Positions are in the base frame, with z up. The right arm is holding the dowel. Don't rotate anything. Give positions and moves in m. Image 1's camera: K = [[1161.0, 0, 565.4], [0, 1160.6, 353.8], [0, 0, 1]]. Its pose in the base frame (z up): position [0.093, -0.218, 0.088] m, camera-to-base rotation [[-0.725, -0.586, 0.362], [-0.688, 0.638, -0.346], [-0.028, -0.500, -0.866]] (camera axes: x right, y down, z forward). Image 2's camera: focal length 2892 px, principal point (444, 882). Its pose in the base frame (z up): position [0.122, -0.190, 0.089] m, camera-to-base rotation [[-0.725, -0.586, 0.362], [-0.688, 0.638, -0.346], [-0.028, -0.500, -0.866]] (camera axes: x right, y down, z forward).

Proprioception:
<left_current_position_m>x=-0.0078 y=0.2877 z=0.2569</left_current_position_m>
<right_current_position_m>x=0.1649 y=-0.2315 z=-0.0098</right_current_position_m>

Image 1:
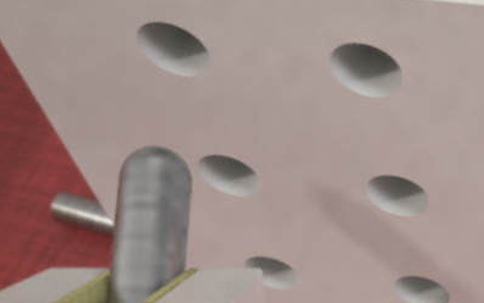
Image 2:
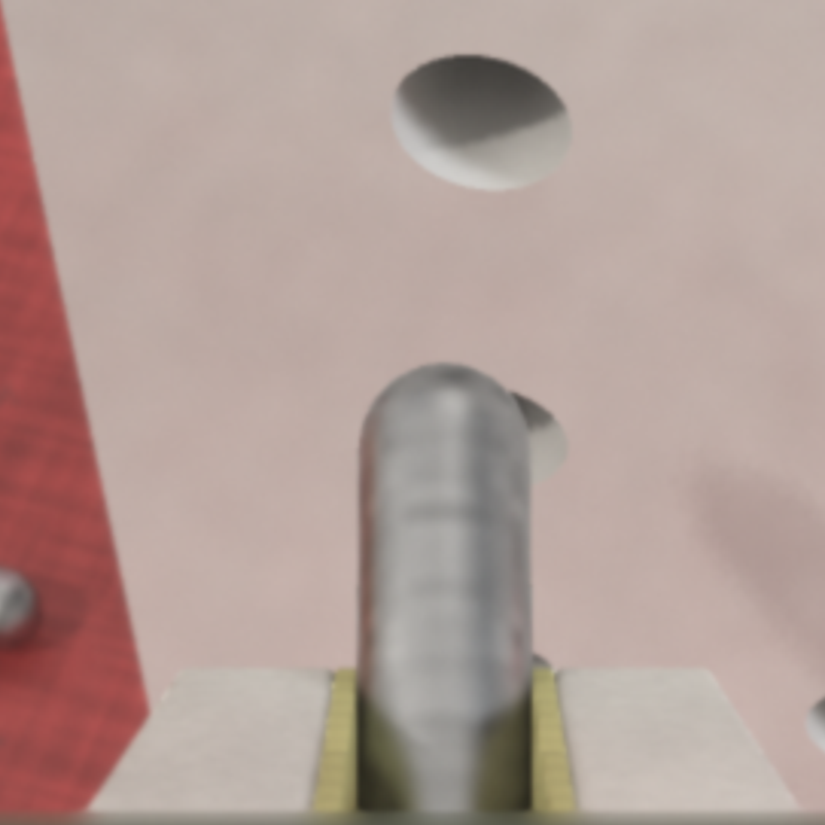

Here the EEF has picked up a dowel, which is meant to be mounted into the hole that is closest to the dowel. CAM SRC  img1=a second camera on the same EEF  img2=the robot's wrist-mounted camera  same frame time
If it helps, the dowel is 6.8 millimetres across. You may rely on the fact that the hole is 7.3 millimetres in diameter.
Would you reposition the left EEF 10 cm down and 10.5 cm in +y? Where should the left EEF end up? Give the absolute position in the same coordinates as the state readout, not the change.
x=-0.0078 y=0.3927 z=0.1569

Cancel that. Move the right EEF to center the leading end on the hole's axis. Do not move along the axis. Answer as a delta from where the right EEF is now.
x=-0.0001 y=-0.0001 z=0.0048
